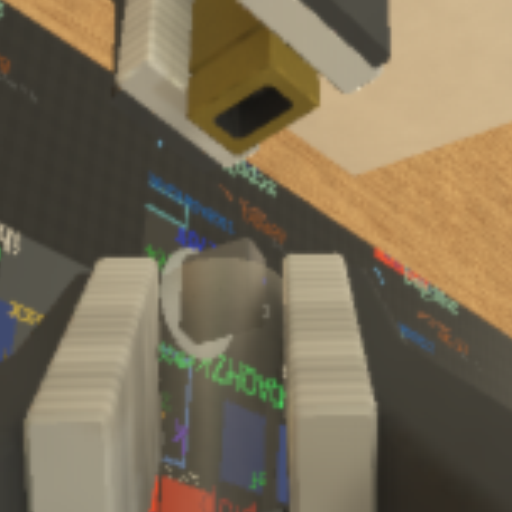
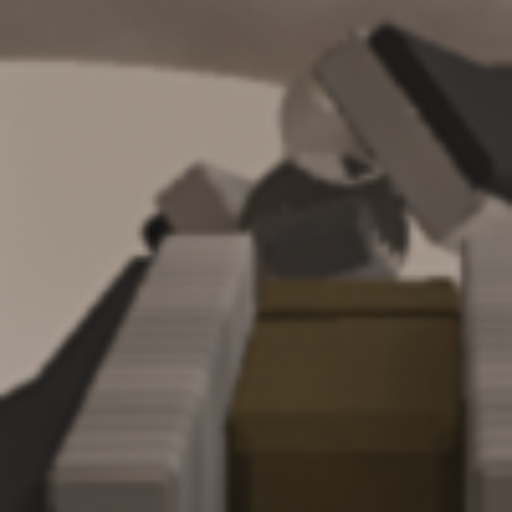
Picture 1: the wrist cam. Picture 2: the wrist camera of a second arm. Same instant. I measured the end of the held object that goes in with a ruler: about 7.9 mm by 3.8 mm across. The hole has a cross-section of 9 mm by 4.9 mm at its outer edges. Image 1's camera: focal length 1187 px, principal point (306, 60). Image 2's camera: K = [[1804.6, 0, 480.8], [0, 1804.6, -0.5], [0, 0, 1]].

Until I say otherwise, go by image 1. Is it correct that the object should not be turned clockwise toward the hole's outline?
Yes
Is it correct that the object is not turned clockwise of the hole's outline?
No
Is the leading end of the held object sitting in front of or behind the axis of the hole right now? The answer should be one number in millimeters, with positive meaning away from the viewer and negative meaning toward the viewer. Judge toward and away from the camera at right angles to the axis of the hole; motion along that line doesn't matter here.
+3
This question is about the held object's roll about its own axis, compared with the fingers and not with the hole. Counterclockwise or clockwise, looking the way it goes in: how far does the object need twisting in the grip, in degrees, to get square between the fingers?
clockwise, 23 degrees
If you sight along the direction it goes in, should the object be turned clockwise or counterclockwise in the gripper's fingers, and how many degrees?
Clockwise, 23 degrees
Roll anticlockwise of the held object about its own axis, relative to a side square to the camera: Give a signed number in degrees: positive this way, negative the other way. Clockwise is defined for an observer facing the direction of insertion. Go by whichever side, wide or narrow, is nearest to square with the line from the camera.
+26
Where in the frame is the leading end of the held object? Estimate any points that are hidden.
(223, 256)
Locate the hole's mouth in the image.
(253, 112)
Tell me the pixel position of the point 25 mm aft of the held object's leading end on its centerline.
(218, 475)
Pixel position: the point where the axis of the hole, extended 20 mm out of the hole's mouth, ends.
(253, 246)
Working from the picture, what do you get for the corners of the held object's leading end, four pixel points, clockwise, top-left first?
(181, 256), (250, 235), (265, 256), (197, 277)
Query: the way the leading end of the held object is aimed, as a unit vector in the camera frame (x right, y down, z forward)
[-0.04, -0.66, 0.75]
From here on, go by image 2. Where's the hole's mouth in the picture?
(361, 341)
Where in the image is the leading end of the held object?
(319, 256)
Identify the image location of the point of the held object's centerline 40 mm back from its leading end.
(343, 133)
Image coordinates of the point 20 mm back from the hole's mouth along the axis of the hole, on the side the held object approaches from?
(371, 251)
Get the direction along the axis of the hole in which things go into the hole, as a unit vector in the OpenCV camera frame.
[0.03, 0.17, -0.98]
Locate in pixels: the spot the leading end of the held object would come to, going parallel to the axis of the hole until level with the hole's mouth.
(302, 344)
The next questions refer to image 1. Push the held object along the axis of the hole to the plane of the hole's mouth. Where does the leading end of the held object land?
(226, 128)
